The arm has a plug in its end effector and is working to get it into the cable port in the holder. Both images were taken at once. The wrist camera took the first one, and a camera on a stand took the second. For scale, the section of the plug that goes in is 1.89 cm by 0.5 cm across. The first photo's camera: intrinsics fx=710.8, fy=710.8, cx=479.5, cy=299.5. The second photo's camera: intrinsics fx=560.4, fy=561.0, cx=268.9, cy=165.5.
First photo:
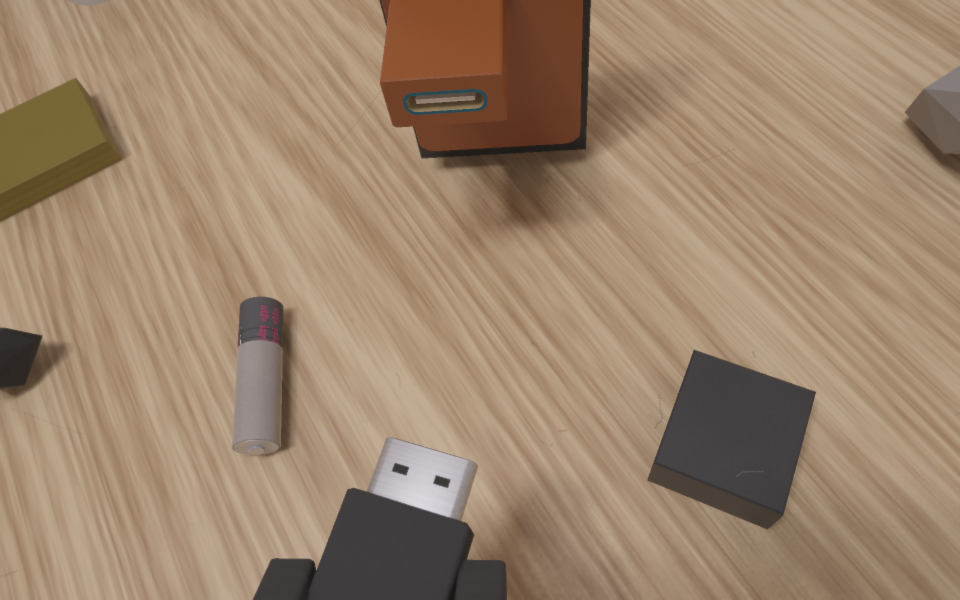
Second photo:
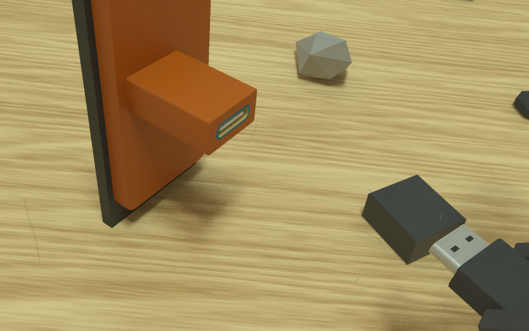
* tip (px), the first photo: (432, 451)
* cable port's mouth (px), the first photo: (445, 102)
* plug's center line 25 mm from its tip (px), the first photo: (387, 583)
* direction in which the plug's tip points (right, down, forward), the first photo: [0.30, -0.87, 0.40]
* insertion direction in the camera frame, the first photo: [0.02, -0.87, 0.49]
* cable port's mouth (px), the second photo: (233, 121)
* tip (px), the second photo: (446, 237)
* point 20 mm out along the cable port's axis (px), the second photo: (275, 143)
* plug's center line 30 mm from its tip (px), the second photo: (521, 302)
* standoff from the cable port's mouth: 89.9 mm
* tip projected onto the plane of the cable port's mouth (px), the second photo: (234, 126)
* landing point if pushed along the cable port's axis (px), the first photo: (450, 110)

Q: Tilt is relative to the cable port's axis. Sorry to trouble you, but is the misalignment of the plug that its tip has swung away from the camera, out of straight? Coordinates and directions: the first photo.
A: No

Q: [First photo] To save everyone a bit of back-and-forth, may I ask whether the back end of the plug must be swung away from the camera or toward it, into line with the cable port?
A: Toward

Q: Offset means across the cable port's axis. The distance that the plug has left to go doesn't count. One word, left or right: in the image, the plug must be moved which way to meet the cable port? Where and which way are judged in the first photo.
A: left

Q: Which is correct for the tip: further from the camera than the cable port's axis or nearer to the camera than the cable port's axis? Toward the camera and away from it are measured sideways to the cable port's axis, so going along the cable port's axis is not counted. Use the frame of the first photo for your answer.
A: further

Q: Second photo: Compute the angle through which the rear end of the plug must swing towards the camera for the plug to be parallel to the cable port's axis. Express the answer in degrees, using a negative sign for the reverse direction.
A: -10

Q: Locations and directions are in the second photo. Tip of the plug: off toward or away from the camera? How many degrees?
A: Away, 10°

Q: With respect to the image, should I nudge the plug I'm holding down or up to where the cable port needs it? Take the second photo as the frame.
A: up

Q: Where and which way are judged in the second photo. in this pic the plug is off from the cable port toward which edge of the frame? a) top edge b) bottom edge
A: b
